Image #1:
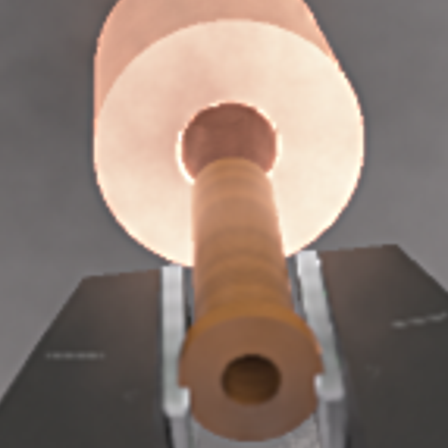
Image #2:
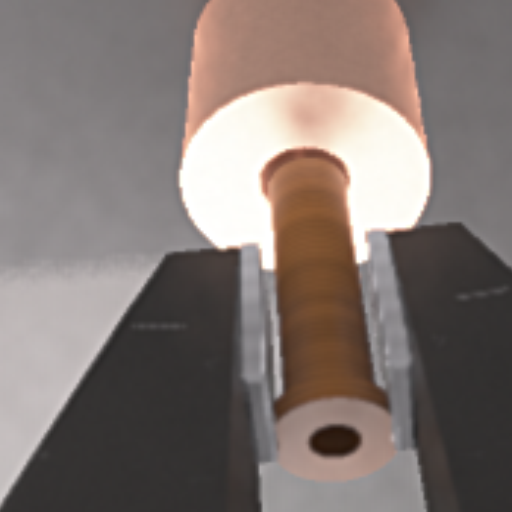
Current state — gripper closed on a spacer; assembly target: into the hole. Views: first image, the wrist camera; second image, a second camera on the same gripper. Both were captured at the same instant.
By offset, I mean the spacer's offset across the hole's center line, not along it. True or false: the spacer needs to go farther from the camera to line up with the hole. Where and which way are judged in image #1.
False
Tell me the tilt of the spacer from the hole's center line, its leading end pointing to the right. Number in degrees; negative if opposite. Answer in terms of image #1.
3
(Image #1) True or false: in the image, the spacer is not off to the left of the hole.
False
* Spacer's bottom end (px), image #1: (231, 195)
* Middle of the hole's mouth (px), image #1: (229, 150)
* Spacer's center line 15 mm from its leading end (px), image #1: (241, 284)
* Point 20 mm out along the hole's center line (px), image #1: (255, 259)
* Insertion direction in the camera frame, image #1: [-0.03, -0.37, 0.93]
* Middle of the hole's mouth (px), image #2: (304, 183)
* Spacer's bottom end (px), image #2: (307, 187)
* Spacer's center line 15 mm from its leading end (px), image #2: (321, 312)
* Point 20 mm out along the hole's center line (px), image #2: (310, 349)
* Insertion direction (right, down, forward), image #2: [0.03, -0.61, 0.79]
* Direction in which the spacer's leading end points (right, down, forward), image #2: [-0.02, -0.61, 0.79]
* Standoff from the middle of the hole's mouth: 0.0036 m
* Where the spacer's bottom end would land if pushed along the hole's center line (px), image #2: (306, 162)
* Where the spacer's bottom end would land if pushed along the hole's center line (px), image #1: (228, 178)
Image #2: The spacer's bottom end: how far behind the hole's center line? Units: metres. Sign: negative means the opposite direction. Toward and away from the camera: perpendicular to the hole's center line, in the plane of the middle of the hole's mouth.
-0.0026
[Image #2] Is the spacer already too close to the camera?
Yes
